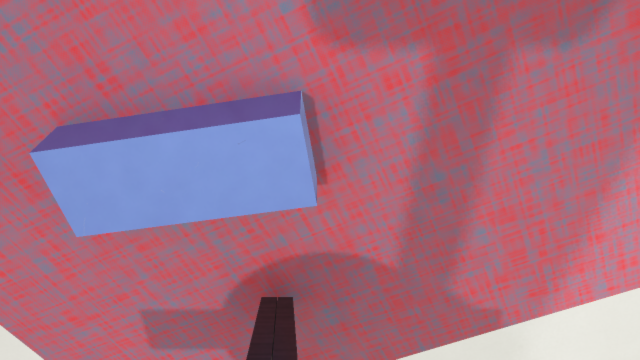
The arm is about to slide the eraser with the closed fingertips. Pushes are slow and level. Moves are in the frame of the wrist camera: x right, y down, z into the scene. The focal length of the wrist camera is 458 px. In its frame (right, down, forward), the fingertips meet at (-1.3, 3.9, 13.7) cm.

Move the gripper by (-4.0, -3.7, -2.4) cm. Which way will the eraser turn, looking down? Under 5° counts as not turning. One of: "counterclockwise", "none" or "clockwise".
clockwise

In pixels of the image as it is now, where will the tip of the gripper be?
(106, 187)

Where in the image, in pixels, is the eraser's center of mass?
(185, 165)

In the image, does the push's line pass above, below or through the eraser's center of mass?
Below it

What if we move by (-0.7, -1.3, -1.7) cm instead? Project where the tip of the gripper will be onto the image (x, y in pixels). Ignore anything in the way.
(243, 276)
